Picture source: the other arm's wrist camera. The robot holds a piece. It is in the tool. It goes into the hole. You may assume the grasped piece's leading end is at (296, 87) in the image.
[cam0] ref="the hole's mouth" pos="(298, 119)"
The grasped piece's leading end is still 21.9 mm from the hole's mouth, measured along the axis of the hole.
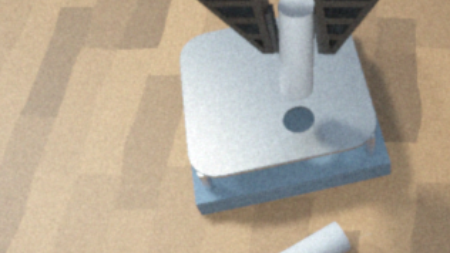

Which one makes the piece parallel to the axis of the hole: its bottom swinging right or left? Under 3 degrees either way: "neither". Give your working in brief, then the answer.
Bottom at (296, 87)
50 mm back along its center line: (296, 7)
If it were straight, that would be at (281, 12)
The difference has a component of 16.0 px right
At about 2.52 px/mm, that's 16.0 / 2.52 = 6.3 mm
Its top leans asin(6.3 / 50) = 7° that way, so its bottom points left
Answer: Right

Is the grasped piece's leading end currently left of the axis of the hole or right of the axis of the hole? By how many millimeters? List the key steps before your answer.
Bottom at (296, 87), hole at (298, 119)
Gap along the axis ≈ 21.9 mm
Pushed straight in, it lands at (302, 115)
Its miss has a component of 4.5 px right
Scale that way ≈ 2.1 px/mm
Offset = 4.5 / 2.1 = 2.1 mm
Answer: Right, 2.1 mm

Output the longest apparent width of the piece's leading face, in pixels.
33 px

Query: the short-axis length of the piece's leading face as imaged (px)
25 px

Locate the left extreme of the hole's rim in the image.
(282, 122)

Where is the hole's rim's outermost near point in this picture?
(301, 132)

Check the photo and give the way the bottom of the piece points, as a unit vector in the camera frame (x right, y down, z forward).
[-0.06, 0.67, 0.74]

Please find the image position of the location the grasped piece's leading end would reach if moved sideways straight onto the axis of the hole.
(292, 92)
